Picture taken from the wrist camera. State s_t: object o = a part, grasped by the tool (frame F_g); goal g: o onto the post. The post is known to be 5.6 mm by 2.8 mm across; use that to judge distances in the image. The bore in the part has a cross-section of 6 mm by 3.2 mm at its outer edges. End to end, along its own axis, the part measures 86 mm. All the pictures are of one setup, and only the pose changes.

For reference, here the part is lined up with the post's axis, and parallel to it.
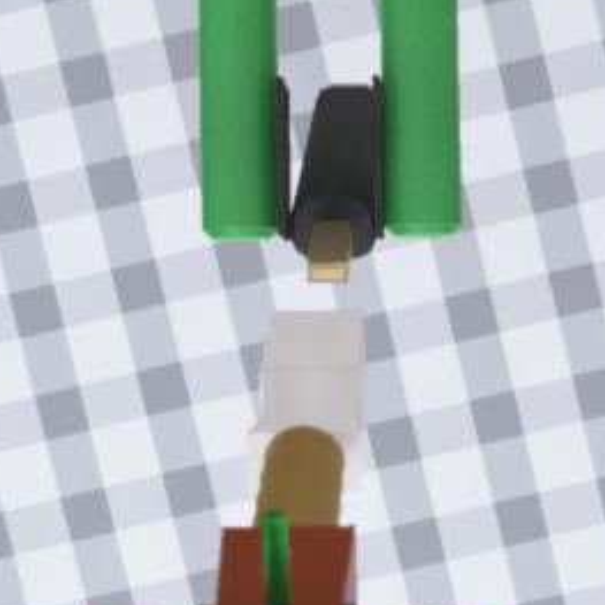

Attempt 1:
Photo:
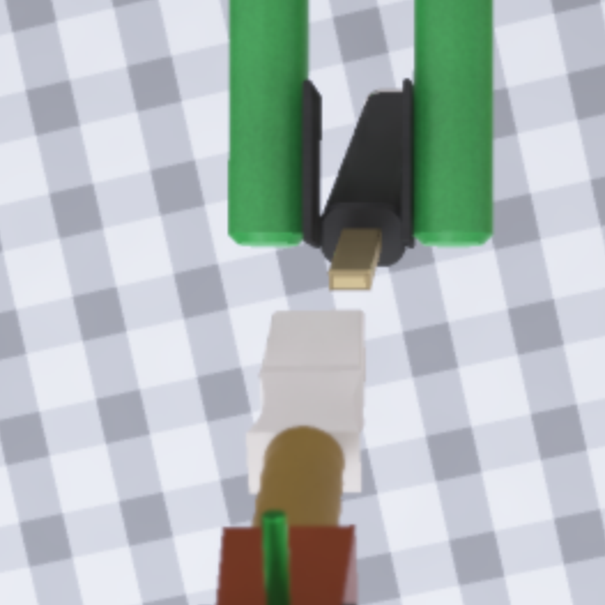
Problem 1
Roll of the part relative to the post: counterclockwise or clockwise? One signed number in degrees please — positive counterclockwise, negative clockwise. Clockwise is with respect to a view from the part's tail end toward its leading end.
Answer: 0
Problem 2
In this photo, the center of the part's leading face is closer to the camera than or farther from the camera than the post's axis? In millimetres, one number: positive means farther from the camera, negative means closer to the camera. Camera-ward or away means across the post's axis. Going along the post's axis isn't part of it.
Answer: 1.1
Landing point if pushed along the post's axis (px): [336, 287]

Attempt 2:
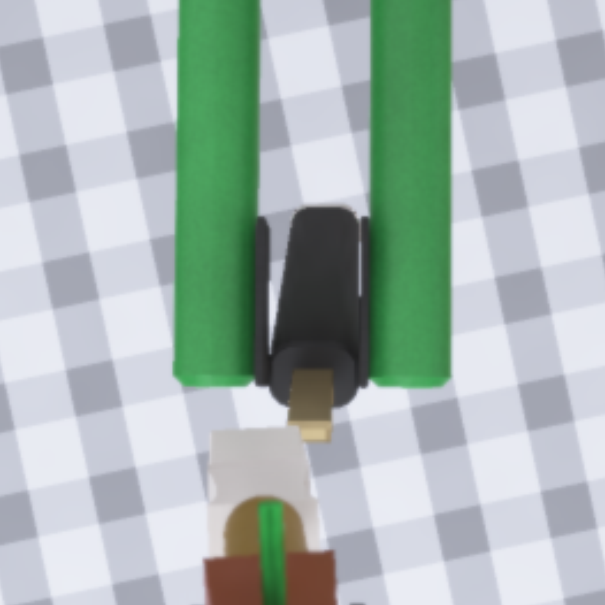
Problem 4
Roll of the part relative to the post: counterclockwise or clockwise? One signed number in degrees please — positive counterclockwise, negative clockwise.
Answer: 2
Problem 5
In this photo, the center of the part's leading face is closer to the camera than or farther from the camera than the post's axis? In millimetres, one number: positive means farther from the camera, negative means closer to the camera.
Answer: 1.9
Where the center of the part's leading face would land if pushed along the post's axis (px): [258, 442]
